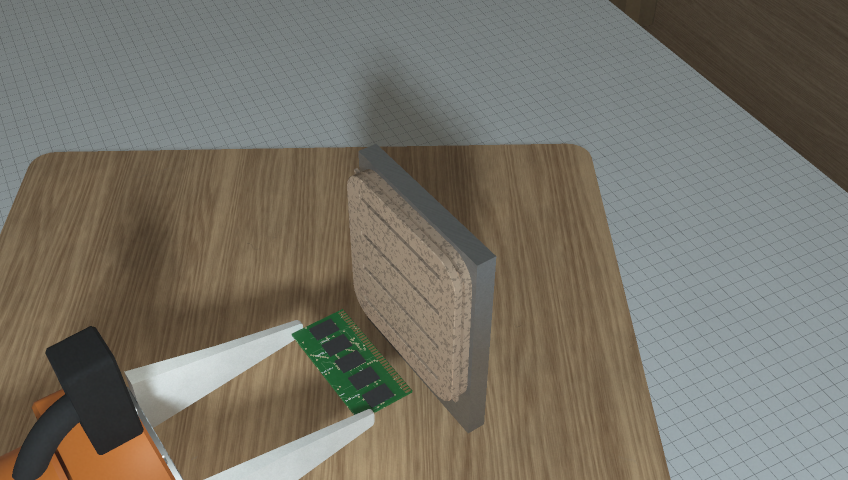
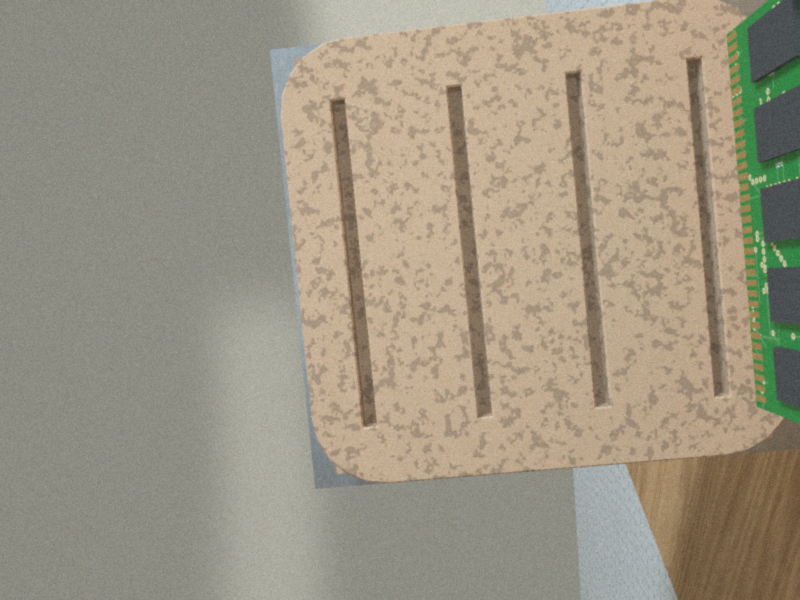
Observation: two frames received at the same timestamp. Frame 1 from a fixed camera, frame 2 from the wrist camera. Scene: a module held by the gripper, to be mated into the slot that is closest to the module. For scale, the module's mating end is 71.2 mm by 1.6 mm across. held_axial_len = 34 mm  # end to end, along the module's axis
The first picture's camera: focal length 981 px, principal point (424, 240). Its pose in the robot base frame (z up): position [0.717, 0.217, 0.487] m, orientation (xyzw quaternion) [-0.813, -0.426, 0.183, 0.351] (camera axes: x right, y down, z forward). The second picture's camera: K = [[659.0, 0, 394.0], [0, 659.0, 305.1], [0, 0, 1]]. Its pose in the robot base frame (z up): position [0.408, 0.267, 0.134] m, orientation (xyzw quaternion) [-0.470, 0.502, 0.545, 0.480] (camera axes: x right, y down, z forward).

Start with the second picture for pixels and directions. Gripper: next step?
It's lined up and straight, so guide it straight in.
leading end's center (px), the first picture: (376, 348)
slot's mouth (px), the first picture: (399, 336)
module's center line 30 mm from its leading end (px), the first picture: (329, 373)
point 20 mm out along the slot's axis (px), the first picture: (369, 352)
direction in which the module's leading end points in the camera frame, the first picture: [0.82, -0.39, 0.42]
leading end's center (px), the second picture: (745, 222)
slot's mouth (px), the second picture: (709, 228)
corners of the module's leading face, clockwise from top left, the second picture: (726, 42), (735, 41), (764, 398), (755, 399)
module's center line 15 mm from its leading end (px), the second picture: (788, 214)
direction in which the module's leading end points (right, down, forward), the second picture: [0.05, -0.04, 1.00]
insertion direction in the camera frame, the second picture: [0.05, -0.04, 1.00]
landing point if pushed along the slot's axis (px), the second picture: (710, 228)
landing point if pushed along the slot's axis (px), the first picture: (399, 336)
